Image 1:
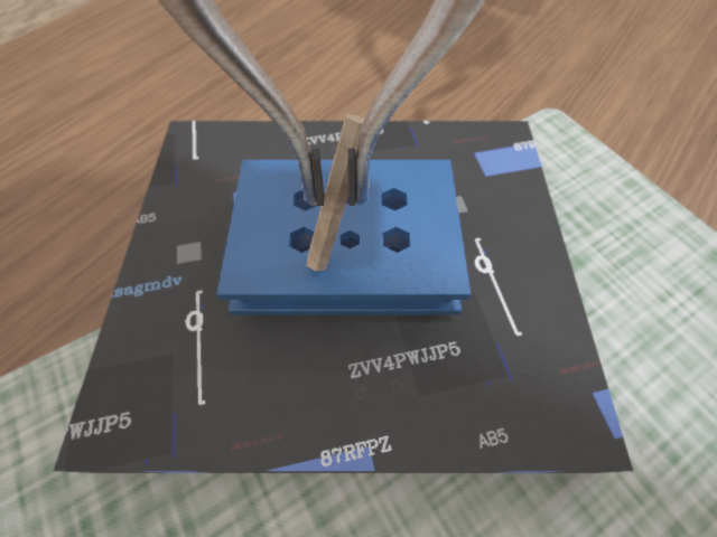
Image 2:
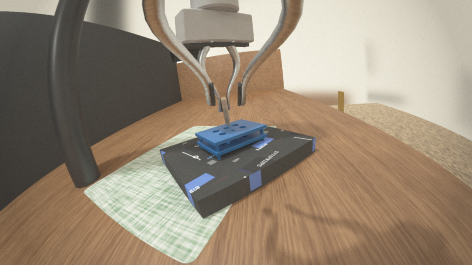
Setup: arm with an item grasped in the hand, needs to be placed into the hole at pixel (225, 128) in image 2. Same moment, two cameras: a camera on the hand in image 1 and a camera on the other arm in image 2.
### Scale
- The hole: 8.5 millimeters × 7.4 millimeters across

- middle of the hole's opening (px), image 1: (349, 239)
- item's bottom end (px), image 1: (316, 264)
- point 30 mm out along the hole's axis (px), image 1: (347, 186)
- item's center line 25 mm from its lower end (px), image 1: (333, 203)
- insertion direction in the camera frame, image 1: [0.00, 0.49, 0.87]
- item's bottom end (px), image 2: (227, 123)
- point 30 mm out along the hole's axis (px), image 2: (223, 108)
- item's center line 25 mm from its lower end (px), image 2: (225, 112)
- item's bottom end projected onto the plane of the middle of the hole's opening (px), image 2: (228, 124)
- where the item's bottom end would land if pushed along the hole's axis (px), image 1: (316, 267)
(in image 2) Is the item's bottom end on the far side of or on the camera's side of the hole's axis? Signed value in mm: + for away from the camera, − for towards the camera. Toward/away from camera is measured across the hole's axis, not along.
16.4
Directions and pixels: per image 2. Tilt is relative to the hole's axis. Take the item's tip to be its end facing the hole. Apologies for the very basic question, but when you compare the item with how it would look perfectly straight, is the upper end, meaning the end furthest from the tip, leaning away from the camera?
No
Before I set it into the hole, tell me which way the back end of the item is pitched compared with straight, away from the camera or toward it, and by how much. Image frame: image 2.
Toward the camera by 31°
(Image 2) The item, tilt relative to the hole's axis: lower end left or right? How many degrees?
2° right
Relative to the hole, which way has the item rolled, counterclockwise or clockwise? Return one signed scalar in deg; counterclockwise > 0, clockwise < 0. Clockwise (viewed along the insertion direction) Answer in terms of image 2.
0
